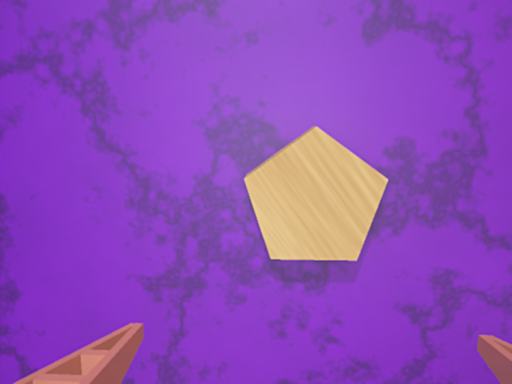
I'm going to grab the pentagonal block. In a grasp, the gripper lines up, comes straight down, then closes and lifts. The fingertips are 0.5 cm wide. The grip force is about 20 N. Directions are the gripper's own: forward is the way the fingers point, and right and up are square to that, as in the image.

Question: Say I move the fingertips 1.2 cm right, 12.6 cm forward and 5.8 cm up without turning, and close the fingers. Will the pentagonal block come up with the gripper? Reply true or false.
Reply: false

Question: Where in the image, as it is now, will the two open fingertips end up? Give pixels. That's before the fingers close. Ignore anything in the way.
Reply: [231, 130] and [399, 132]

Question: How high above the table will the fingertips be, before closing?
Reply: 1.1 cm
